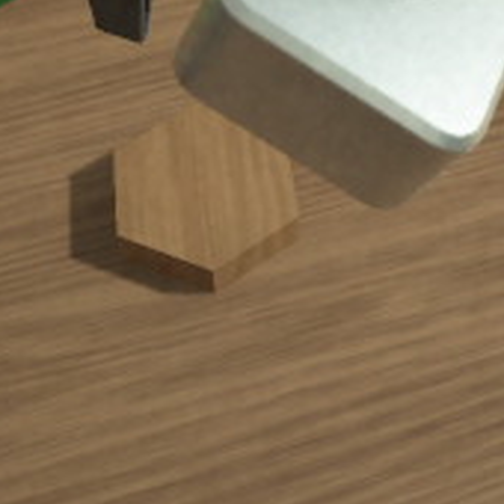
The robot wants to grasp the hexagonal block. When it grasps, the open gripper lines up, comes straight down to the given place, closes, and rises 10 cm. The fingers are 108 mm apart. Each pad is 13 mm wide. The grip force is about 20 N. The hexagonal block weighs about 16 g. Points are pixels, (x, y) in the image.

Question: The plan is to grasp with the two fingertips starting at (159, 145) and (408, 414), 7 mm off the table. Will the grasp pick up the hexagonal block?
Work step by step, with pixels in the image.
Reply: Way in: a finger hits the hexagonal block at (169, 119).
Answer: No.
